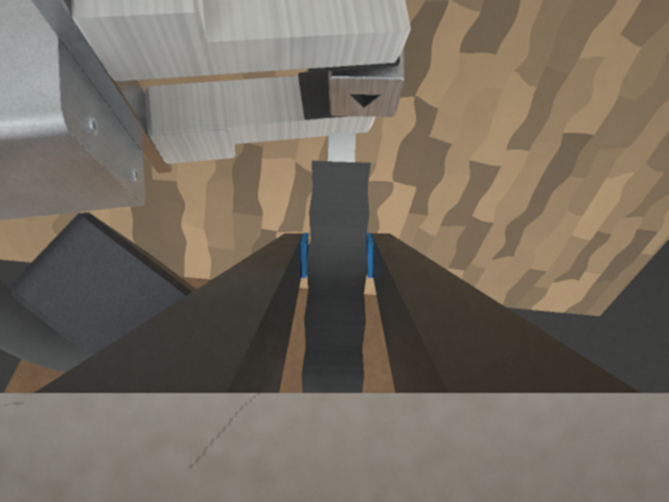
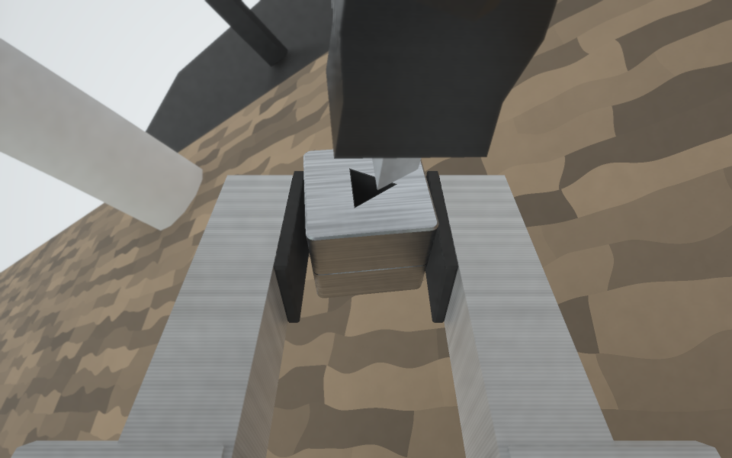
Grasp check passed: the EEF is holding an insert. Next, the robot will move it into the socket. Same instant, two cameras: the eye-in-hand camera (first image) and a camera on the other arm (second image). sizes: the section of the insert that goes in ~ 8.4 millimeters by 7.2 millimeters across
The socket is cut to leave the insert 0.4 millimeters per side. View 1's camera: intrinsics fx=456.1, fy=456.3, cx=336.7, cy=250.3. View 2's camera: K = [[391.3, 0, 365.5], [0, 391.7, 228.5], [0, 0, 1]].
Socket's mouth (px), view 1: x=364, y=99
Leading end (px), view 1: x=342, y=135
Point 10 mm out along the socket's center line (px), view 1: x=364, y=128
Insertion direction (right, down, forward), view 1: [0.02, -0.98, 0.19]
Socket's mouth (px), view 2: x=367, y=186
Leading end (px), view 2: x=388, y=170
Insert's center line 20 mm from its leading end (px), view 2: x=412, y=54
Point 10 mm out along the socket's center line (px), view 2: x=368, y=147
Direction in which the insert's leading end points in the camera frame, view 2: [-0.10, 0.57, 0.82]
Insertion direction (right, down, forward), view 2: [-0.02, 0.58, 0.81]
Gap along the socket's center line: 11 mm
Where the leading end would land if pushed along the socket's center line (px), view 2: x=384, y=213
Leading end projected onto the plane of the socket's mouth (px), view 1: x=342, y=102

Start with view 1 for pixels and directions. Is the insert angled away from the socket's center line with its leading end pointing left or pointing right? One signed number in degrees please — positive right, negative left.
+1

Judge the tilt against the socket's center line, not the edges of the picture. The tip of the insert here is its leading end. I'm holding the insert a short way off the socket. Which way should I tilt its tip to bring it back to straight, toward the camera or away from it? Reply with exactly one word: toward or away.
away

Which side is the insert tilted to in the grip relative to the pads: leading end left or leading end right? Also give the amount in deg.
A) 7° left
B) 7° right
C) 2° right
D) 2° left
C

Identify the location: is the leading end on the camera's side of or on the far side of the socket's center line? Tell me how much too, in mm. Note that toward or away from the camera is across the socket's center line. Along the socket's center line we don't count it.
Far side, 2 mm

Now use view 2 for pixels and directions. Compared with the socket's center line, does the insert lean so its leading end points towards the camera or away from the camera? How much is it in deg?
0°

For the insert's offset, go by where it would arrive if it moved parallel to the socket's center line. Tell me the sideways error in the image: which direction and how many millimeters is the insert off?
Right, 4 mm

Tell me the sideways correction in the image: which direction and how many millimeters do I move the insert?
Left, 4 mm
